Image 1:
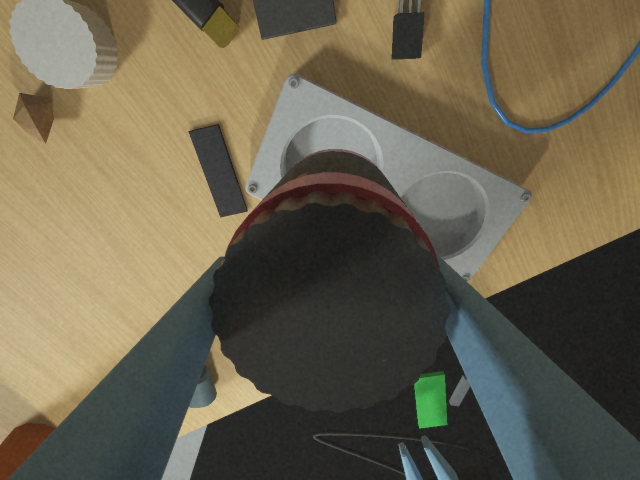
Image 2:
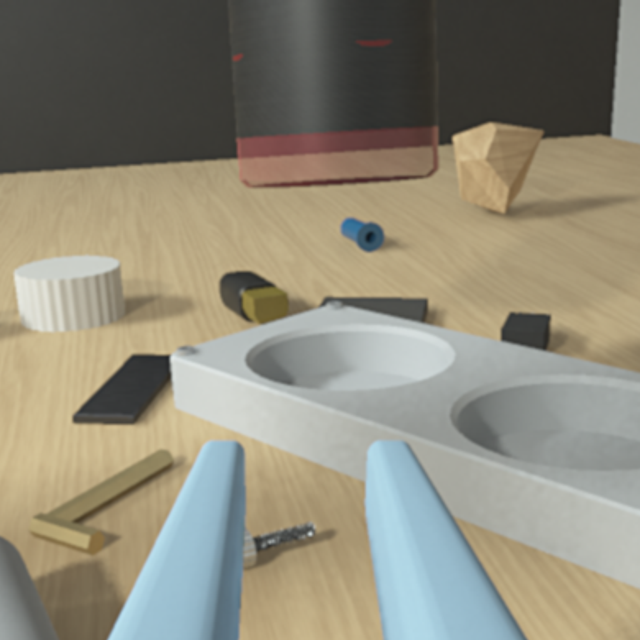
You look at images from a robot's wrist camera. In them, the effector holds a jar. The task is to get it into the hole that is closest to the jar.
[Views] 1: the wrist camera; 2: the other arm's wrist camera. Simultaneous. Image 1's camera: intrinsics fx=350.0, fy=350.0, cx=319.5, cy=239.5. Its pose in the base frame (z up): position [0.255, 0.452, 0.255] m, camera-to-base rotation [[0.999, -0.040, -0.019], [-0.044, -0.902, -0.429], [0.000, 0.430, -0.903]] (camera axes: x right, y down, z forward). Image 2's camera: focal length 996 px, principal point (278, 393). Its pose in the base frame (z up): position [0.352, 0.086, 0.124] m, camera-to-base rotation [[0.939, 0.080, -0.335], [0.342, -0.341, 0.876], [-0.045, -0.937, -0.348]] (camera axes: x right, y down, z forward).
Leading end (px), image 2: (339, 181)
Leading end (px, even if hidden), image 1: (334, 207)
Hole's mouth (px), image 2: (349, 354)
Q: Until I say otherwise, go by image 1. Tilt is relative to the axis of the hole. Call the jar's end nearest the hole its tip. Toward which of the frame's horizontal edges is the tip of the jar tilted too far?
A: Toward the bottom edge
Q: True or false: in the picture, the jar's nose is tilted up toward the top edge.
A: False
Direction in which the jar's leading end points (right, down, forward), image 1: [0.06, -0.34, 0.94]
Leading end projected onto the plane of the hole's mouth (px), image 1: (331, 177)
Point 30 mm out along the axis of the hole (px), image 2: (347, 266)
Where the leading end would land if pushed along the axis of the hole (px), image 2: (343, 359)
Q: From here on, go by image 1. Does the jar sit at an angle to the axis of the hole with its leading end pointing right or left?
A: Right
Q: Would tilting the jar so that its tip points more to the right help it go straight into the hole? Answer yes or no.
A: no
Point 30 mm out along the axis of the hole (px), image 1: (333, 181)
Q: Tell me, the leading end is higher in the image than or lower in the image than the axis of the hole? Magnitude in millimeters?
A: Lower, 5.9 mm
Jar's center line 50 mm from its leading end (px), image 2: (331, 11)
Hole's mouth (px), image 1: (331, 169)
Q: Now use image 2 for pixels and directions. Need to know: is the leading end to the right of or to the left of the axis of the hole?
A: Left
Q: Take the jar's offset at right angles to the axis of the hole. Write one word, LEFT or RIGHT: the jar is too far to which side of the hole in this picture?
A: LEFT
